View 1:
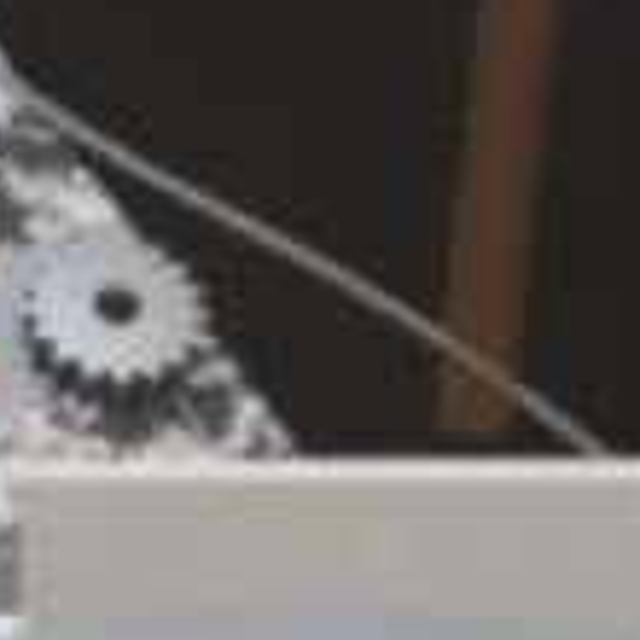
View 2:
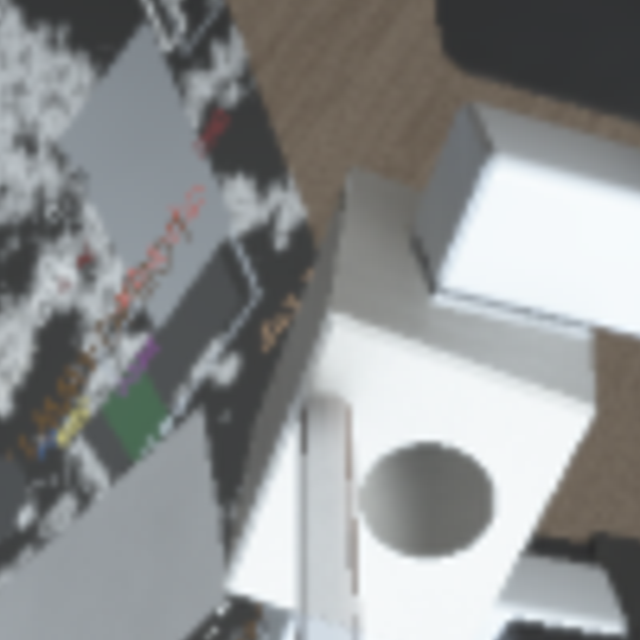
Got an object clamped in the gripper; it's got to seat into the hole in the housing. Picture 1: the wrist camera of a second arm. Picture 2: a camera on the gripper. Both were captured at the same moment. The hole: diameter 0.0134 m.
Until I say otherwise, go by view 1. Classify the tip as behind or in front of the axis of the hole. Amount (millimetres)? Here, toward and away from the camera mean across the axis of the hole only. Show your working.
View 1: tip at (471, 433), hole at (374, 465)
View 2: tip at (325, 417), hole at (427, 502)
Let g be the gap along the axis, d the offset away from view 1's camera, and s the offset to the right in view 1
s ≈ 5.9 mm
In view 1 it looks 2.1 mm out along the axis: 1.0 g - 0.02 d = 2.1
In view 2 it looks -9.7 mm across the axis (right is positive): -0.93 d + 0.36 s = -9.7
Solving: g = 2.4 mm, d = 12.7 mm
Answer: Behind, 12.7 mm

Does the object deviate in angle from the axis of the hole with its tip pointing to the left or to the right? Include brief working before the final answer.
Tip at (471, 433)
20 mm back along its center line: (506, 126)
If it were straight, that would be at (471, 127)
The difference has a component of 34.4 px to the right
At about 15.43 px/mm, that's 34.4 / 15.43 = 2.2 mm
Its back end leans asin(2.2 / 20) = 6° that way, so its tip points to the left
Answer: Left
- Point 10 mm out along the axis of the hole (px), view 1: (374, 291)
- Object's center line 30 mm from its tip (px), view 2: (328, 589)
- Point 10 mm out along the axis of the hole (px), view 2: (424, 563)
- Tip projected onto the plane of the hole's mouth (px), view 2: (327, 404)
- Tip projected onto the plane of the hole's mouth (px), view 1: (471, 469)
